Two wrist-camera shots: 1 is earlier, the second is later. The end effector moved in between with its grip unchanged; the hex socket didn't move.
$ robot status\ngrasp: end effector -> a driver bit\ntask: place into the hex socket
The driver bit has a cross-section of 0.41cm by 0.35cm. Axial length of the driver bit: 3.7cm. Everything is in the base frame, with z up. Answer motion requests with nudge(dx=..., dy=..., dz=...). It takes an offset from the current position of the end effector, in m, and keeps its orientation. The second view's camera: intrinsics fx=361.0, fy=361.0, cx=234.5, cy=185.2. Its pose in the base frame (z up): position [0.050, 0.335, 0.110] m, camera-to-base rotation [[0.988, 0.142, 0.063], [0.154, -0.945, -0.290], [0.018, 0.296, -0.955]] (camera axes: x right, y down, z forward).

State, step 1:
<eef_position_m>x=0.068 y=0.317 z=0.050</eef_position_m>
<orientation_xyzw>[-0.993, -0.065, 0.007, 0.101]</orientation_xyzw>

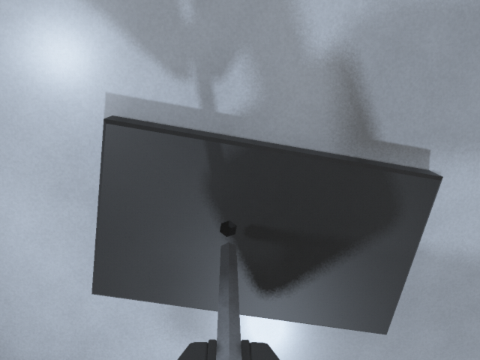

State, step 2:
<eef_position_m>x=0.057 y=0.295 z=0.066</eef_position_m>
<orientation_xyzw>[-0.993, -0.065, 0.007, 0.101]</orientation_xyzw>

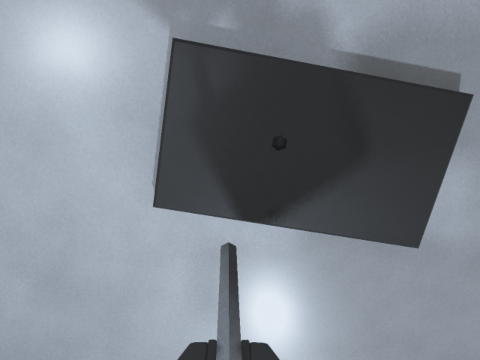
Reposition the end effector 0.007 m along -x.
nudge(dx=-0.007, dy=0.000, dz=0.000)
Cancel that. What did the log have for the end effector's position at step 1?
x=0.068 y=0.317 z=0.050
